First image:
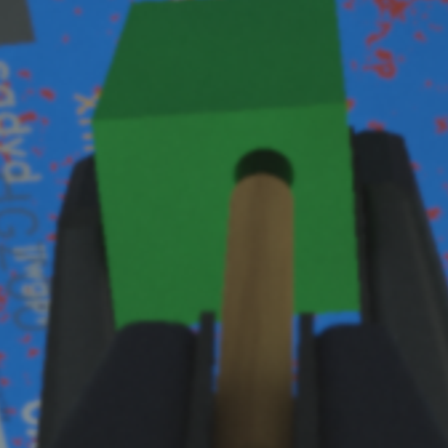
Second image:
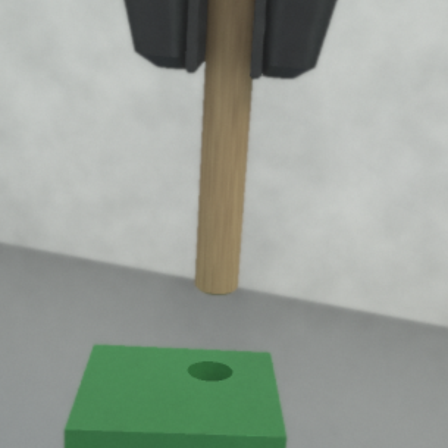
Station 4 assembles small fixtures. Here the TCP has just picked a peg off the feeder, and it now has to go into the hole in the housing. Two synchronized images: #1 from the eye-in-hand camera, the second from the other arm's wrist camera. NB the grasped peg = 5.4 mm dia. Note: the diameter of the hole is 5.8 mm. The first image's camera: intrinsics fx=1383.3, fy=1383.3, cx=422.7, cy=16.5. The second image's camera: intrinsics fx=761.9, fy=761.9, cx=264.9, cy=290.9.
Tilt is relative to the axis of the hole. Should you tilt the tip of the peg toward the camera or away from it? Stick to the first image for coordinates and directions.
away

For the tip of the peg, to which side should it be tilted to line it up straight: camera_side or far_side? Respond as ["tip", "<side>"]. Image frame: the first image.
["tip", "far_side"]

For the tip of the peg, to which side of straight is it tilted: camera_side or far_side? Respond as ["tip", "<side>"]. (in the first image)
["tip", "camera_side"]

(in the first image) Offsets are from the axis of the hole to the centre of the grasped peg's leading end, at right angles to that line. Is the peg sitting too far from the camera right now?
No
